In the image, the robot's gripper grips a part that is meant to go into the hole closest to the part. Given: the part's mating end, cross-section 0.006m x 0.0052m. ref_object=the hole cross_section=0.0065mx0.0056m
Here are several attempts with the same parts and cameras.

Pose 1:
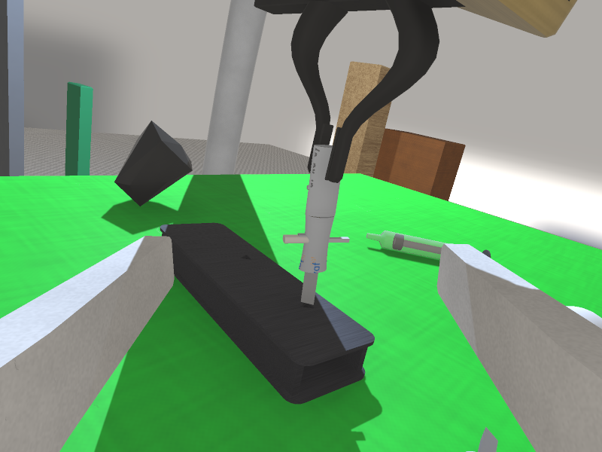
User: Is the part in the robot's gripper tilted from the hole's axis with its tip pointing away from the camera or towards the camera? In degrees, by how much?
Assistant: Away, 4.2°

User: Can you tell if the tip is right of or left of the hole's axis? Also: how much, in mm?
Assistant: 0 mm

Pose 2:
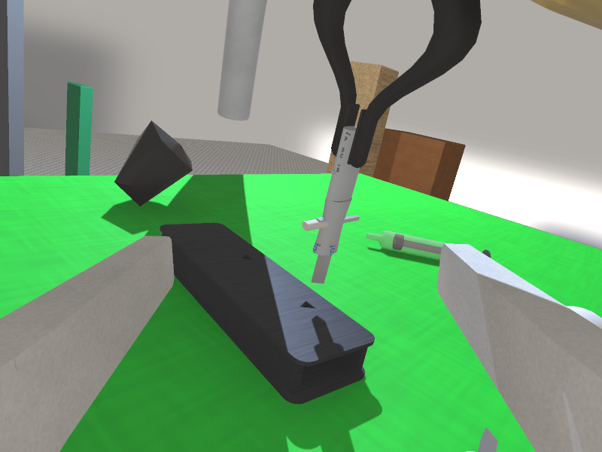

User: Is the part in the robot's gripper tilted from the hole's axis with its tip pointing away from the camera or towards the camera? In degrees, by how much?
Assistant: Away, 11.1°

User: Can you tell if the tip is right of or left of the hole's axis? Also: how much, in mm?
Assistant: Right, 2 mm

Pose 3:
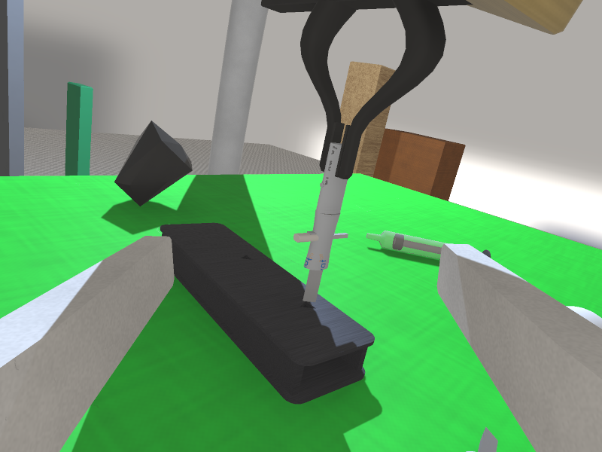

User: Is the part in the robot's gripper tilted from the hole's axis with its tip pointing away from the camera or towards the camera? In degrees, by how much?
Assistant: 0.0°

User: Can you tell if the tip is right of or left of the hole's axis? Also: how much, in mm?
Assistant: 0 mm

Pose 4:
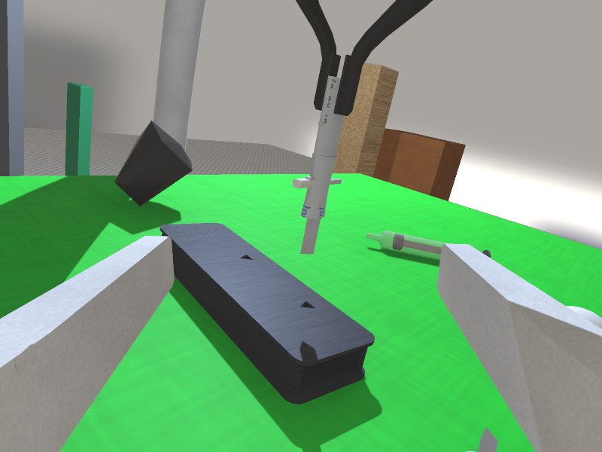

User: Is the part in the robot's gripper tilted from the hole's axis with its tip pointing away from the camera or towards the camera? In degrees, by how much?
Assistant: Away, 1.1°

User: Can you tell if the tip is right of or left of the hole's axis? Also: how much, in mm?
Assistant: Left, 6 mm

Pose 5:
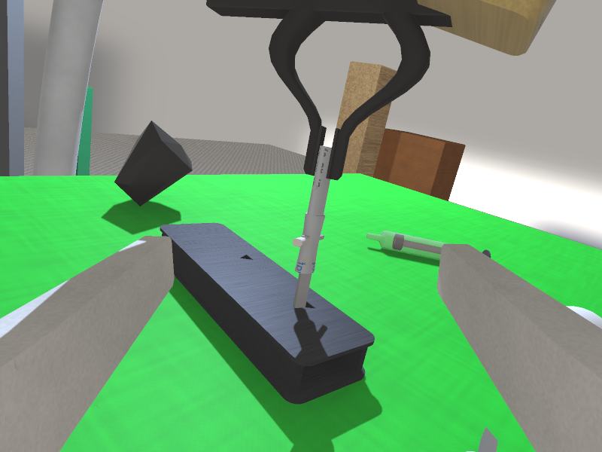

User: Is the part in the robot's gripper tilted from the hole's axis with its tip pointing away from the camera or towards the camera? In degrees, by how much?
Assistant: Towards, 7.8°

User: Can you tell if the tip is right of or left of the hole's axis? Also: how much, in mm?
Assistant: Left, 4 mm

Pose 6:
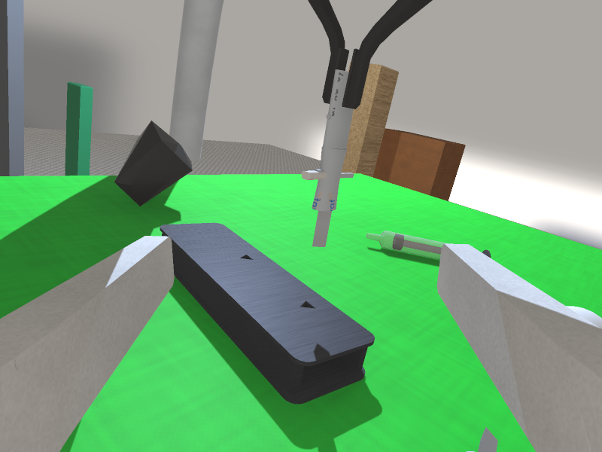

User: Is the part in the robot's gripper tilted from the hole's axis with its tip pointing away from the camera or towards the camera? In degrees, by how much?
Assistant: Away, 0.5°

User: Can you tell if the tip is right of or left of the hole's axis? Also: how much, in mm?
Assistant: Left, 1 mm
